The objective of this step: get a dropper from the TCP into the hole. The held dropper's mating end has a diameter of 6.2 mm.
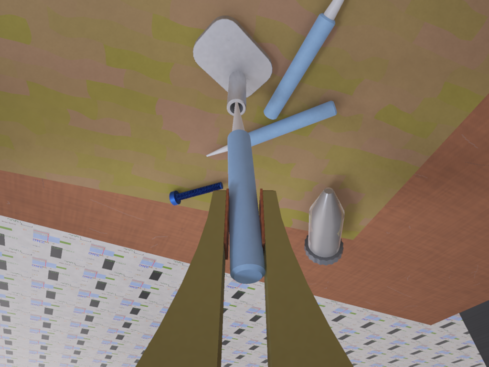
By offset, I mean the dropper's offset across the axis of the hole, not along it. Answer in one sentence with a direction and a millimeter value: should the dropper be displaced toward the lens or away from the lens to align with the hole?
It should be displaced 5 mm away from the lens.

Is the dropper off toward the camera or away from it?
toward

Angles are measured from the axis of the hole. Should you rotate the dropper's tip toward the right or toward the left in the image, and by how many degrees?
Toward the right, 3°

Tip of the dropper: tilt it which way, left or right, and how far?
3° to the right

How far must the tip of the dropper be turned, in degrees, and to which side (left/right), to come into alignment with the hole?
3 degrees, right
